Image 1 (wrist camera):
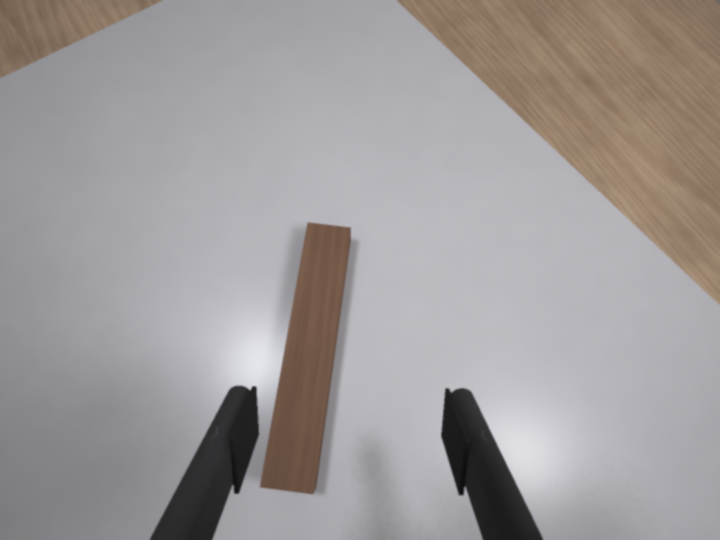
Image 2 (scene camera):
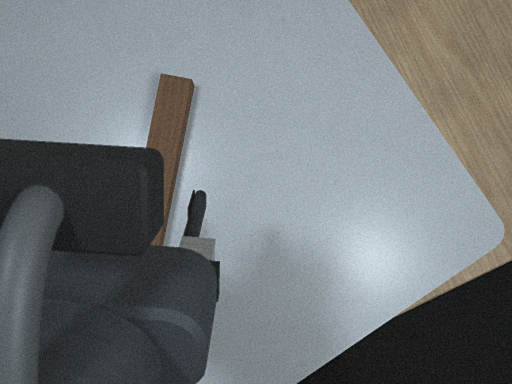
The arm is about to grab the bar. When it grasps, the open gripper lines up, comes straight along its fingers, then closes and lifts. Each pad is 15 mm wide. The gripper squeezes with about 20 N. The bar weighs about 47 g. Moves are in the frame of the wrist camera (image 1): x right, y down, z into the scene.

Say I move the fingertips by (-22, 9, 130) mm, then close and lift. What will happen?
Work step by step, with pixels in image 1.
Open fingertips: (276, 348) and (360, 350)
Their height above the table: 10 mm
Way in: clear.
The fingers overlap it by 16 mm from their tips.
Width at the pads: 28 mm
Once gripped, the pads press on it head-on.
Weight: about 47 g
Center of mass: (311, 346)
The pads can hold that.
Answer: It's held firmly, and lifts cleanly.
